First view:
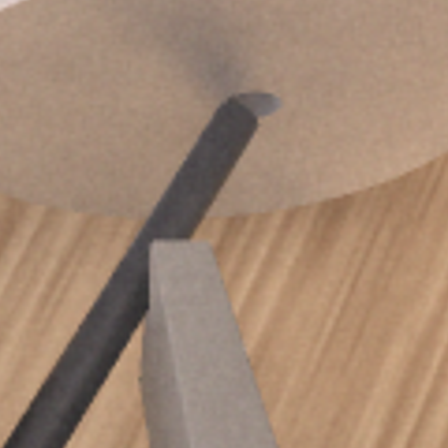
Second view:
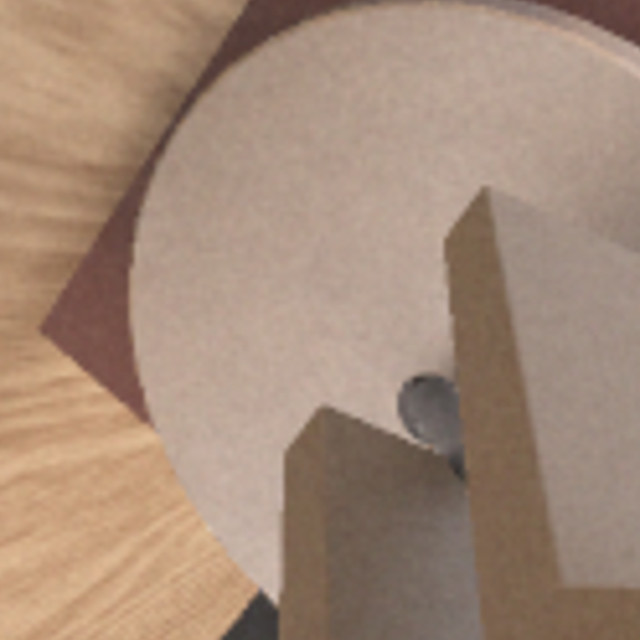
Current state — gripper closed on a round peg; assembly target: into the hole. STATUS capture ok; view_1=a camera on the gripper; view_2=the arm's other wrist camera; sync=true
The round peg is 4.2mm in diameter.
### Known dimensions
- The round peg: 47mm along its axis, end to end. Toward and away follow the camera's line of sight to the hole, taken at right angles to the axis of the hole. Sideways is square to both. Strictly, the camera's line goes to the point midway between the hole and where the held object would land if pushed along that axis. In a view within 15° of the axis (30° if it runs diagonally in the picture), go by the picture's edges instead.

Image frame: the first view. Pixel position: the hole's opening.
(250, 105)

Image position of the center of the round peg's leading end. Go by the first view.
(237, 118)

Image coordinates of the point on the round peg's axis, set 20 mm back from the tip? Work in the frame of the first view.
(144, 269)

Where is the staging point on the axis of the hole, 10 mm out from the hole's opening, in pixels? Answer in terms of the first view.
(262, 204)

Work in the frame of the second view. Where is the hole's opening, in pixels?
(433, 410)

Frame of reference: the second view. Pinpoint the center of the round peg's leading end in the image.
(436, 406)

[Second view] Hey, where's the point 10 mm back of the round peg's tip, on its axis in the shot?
(455, 425)

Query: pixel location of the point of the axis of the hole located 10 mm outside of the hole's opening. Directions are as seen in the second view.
(381, 470)

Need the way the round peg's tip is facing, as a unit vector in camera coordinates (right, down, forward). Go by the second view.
[-0.06, 0.10, 0.99]

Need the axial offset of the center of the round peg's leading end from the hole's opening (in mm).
1.3

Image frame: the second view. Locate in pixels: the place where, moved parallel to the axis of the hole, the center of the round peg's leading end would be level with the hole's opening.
(443, 398)

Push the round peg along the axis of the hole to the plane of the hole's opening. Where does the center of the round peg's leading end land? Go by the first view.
(236, 105)

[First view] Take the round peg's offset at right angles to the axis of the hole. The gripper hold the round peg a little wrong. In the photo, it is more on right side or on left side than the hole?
Left side

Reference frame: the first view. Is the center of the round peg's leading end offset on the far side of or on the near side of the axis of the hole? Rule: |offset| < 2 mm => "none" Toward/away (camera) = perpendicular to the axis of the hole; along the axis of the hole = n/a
none

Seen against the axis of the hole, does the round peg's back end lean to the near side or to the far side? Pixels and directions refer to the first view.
Near side

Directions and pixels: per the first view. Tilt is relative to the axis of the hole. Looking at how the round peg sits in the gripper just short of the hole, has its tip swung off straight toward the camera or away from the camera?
Its tip has swung 21° away from the camera.

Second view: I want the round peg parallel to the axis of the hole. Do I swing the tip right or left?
Right

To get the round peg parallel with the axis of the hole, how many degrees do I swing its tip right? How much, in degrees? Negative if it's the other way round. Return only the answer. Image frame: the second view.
11
